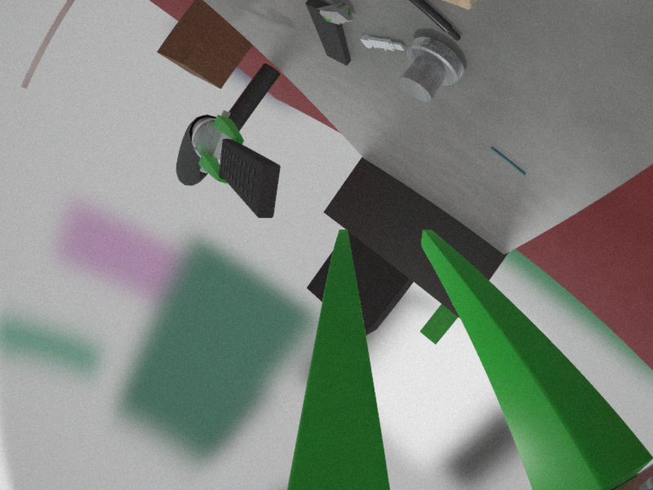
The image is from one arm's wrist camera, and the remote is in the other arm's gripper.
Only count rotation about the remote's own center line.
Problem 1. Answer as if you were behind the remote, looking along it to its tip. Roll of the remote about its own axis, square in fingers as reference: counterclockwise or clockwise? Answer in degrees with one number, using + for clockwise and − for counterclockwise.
+15
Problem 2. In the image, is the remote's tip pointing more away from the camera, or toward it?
Toward
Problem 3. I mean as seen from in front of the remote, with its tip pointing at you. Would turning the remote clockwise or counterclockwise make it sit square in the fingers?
Clockwise
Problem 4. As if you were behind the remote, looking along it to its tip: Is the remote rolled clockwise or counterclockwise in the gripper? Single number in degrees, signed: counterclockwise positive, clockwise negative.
-15
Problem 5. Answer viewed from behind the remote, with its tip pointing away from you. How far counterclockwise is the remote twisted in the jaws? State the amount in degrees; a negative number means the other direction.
-15
